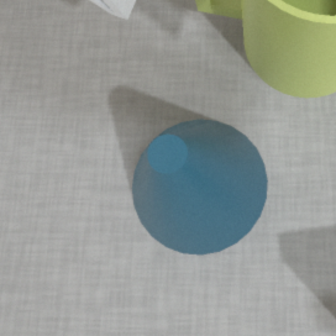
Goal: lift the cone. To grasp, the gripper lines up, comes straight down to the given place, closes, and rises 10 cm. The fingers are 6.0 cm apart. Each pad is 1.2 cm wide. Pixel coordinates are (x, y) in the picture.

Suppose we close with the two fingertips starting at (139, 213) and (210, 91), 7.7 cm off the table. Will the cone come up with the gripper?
Yes
